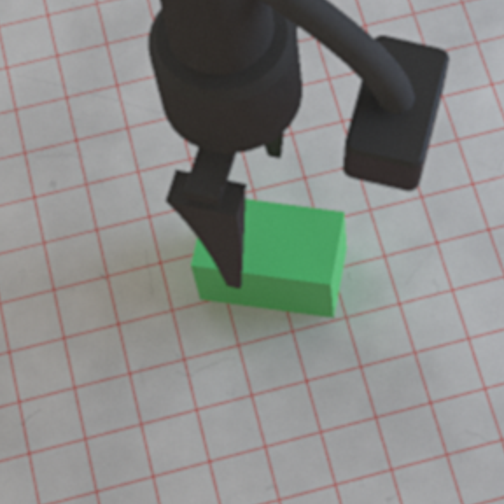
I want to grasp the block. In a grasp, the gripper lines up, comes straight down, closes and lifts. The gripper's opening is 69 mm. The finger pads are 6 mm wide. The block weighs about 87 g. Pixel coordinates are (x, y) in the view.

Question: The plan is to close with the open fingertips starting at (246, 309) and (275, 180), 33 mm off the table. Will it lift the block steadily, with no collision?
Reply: Yes
